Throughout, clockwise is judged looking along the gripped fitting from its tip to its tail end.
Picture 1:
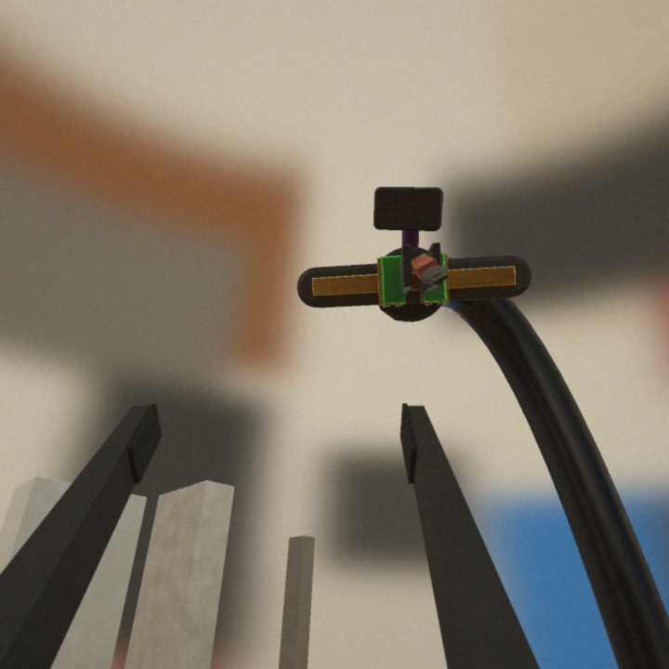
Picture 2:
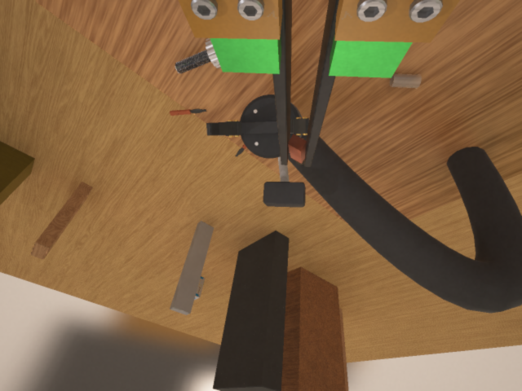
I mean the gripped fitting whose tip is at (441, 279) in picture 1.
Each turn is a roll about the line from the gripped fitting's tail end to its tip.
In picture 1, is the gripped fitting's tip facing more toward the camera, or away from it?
Toward

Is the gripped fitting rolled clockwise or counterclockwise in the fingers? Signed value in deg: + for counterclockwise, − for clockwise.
26

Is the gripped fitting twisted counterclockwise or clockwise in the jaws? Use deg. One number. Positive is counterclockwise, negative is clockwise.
26
